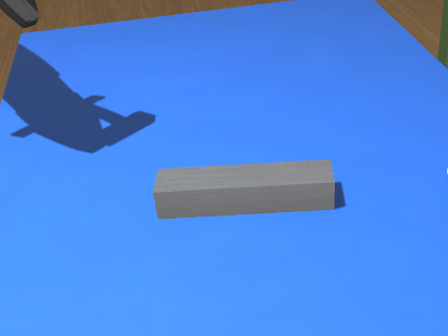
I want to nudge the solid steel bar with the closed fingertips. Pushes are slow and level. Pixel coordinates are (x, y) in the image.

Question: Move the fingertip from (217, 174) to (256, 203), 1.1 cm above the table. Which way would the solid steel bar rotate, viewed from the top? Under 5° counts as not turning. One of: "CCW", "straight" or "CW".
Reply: CCW
